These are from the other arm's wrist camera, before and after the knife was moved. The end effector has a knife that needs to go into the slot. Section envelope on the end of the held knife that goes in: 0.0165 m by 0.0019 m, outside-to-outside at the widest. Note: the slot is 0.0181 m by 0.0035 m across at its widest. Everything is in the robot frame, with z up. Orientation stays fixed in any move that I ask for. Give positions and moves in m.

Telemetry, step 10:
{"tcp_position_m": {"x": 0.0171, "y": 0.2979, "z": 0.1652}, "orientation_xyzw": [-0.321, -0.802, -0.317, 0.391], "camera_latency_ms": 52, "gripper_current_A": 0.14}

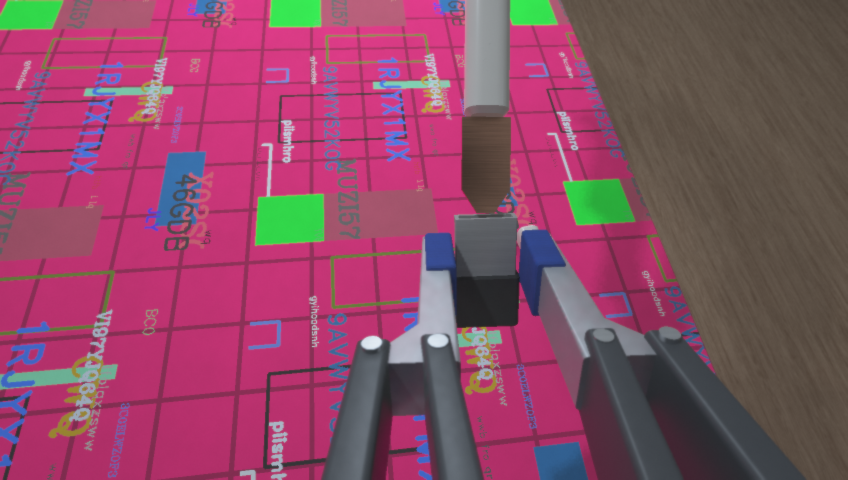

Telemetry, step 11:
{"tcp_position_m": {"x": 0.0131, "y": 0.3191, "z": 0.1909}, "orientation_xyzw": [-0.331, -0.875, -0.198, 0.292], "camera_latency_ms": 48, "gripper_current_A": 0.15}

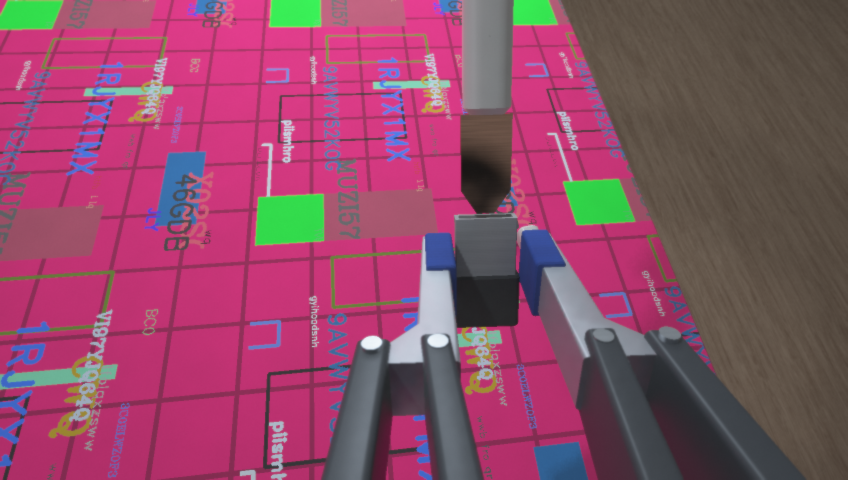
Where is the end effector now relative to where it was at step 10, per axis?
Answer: {"x": -0.0040, "y": 0.0212, "z": 0.0257}
